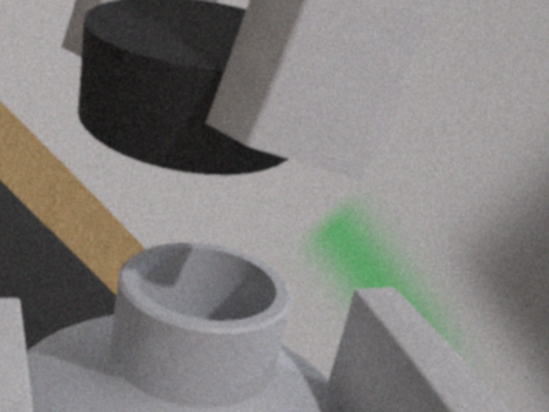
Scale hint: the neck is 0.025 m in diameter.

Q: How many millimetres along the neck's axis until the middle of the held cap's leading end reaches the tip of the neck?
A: 21.8 mm

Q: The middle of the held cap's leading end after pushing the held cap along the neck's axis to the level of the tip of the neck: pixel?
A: (171, 267)

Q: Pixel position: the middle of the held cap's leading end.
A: (189, 122)

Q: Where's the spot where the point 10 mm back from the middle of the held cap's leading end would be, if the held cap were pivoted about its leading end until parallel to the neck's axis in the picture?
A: (196, 48)

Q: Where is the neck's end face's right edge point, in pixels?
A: (288, 293)

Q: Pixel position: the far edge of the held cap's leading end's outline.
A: (195, 83)

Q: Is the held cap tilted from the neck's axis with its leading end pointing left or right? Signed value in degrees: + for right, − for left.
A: -2

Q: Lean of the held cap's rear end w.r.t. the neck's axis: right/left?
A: Right

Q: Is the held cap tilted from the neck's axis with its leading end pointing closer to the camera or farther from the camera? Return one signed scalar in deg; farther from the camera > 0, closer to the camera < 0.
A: 6

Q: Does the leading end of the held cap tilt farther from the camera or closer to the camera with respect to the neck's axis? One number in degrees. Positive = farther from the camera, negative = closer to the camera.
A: 6

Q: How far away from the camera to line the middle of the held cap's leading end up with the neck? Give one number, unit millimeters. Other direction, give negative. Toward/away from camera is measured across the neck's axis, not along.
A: -2.6

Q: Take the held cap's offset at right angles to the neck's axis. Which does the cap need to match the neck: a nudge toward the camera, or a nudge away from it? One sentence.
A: It needs a nudge toward the camera.
